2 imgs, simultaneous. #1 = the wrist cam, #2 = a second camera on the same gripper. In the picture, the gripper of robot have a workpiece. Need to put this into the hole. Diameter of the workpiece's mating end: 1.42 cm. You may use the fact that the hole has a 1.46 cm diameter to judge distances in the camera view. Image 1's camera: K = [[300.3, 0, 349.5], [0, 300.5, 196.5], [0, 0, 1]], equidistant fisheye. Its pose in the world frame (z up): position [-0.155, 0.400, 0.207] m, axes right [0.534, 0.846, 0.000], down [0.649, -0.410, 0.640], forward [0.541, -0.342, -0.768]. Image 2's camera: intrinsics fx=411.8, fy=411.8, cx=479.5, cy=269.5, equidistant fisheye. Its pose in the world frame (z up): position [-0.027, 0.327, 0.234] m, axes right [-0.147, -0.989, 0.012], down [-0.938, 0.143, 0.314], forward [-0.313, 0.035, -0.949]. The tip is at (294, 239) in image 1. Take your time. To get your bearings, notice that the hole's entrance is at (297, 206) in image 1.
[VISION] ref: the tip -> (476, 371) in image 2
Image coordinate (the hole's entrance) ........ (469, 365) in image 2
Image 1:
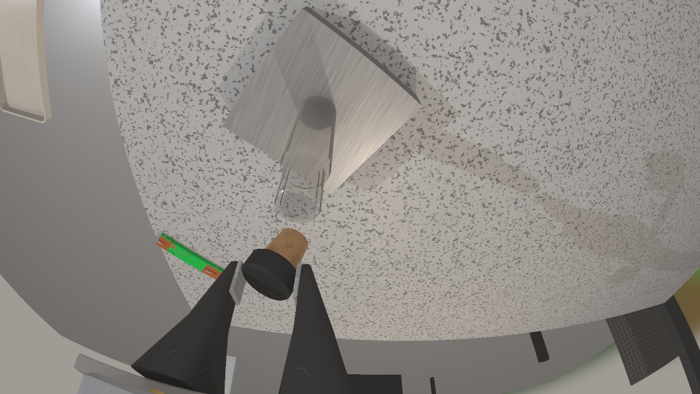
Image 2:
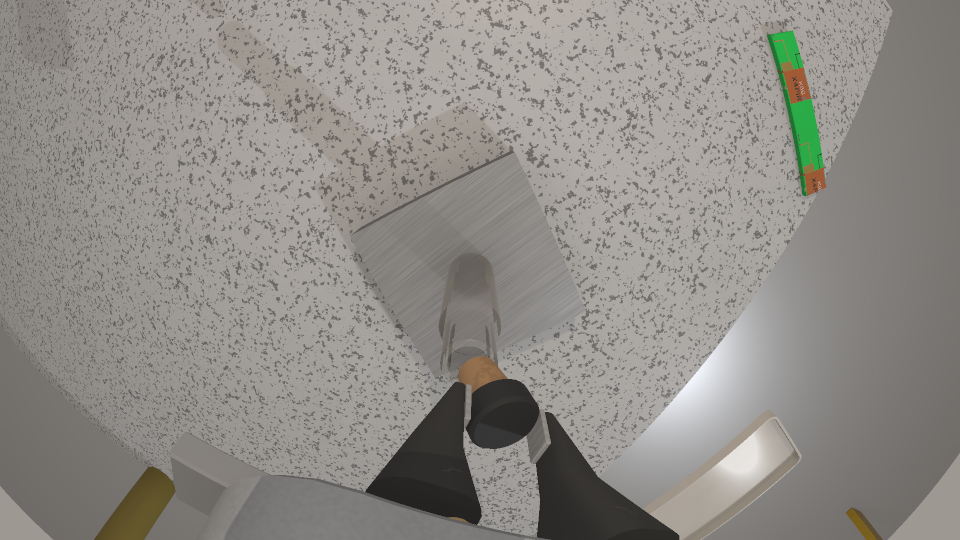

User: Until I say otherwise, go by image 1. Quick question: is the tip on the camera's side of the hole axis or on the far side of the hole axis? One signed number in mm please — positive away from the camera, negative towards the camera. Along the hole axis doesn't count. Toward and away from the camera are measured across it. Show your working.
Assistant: Image 1: tip at (294, 239), hole at (297, 206)
Image 2: tip at (476, 371), hole at (469, 365)
Let g be the gap along the axis, d the offset away from image 1's camera, and s the offset to the right in image 1
s ≈ 1.3 mm
In image 1 it looks 12.5 mm out along the axis: 0.68 g + 0.74 d - 0.01 s = 12.5
In image 2 it looks 1.9 mm out along the axis: 0.52 g - 0.68 d - 0.51 s = 1.9
Solving: g = 12.3 mm, d = 5.6 mm
Answer: 5.6
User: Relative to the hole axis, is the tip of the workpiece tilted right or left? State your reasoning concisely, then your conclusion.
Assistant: Tip at (294, 239)
20 mm back along its center line: (268, 277)
If it were straight, that would be at (287, 281)
The difference has a component of 19.9 px left
At about 2.87 px/mm, that's 19.9 / 2.87 = 6.9 mm
Its tail end leans asin(6.9 / 20) = 20° that way, so its tip points right
Answer: Right
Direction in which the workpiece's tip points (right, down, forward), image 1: [0.36, -0.60, 0.72]
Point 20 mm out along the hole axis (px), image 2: (468, 401)
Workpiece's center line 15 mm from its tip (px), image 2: (495, 405)
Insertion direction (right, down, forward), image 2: [-0.01, -0.31, 0.95]
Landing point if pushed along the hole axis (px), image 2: (476, 351)
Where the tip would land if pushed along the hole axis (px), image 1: (298, 217)
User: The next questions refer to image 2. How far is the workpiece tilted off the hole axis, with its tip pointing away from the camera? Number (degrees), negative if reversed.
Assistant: -9
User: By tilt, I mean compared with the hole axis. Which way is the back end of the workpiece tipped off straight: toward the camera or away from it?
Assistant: The back end is tipped away from the camera.
